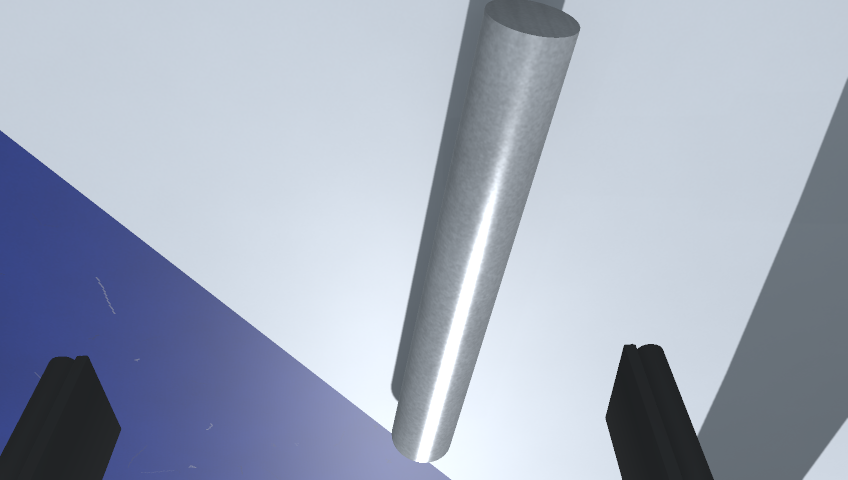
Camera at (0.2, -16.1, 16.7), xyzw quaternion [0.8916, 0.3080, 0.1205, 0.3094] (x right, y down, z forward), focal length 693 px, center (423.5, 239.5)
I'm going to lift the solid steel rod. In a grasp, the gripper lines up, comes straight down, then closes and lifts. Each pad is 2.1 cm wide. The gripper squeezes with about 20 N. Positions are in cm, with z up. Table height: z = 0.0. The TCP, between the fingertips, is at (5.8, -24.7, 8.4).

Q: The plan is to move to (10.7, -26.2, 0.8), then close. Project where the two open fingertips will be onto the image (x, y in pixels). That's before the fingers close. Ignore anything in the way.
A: (319, 283) and (623, 277)

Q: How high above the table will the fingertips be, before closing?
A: 0.8 cm

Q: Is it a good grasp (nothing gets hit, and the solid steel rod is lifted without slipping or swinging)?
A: Yes.

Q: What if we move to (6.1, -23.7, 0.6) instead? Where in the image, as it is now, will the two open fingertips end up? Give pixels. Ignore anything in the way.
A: (228, 145) and (580, 139)

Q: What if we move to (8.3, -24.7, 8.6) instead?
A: (225, 453) and (701, 442)

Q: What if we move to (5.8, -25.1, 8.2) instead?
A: (98, 400) and (593, 389)

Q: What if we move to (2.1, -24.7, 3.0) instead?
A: (25, 136) and (446, 130)

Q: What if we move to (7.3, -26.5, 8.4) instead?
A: (137, 465) and (592, 454)

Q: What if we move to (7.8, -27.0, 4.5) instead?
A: (193, 346) and (559, 338)

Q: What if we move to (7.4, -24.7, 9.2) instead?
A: (171, 463) and (680, 451)
